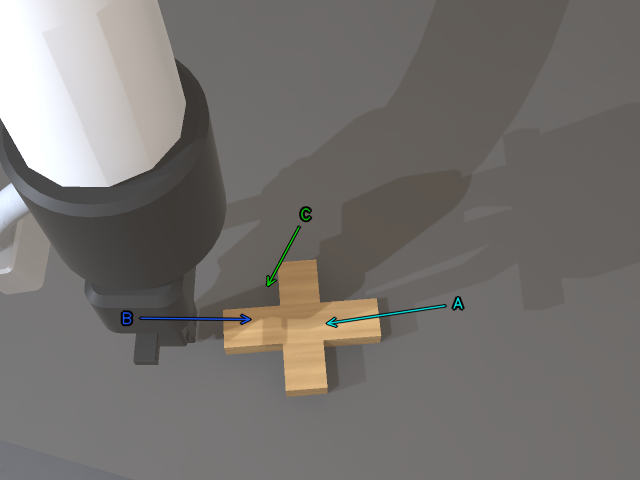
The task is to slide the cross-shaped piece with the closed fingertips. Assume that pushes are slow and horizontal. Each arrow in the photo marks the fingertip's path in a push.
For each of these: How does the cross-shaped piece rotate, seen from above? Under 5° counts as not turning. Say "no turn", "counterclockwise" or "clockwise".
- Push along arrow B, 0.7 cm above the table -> no turn
